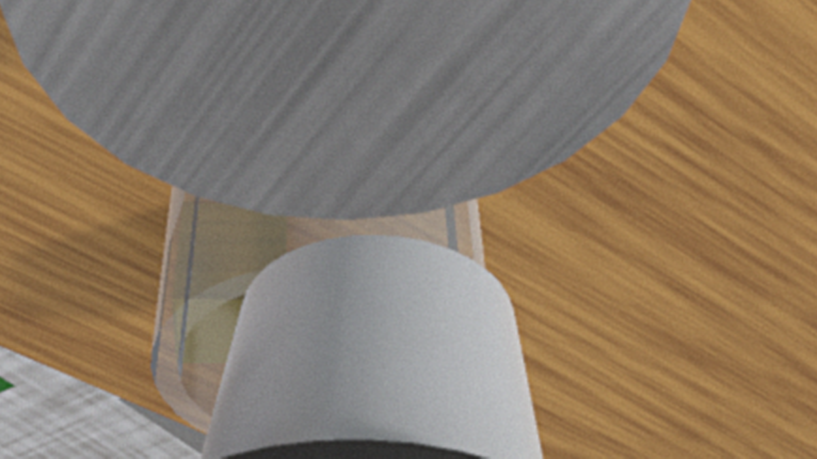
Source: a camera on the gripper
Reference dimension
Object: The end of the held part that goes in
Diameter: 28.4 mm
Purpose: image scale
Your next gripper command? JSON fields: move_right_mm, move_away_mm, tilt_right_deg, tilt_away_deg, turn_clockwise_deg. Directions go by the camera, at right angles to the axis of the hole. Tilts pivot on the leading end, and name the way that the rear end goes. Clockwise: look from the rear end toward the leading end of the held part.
{"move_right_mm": -5.2, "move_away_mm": 14.6, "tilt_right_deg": 3, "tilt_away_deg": 0, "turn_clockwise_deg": 0}
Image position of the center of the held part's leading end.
[377, 321]
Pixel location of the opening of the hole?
[323, 368]
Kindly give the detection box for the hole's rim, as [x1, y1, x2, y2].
[178, 280, 467, 445]
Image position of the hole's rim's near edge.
[320, 280]
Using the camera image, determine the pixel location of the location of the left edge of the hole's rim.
[178, 371]
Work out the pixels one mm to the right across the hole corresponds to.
10.0
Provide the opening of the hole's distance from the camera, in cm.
13.6 cm
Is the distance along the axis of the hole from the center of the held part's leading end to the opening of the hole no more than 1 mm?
No
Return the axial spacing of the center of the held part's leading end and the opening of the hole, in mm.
5
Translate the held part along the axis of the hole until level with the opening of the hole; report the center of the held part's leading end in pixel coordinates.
[376, 277]
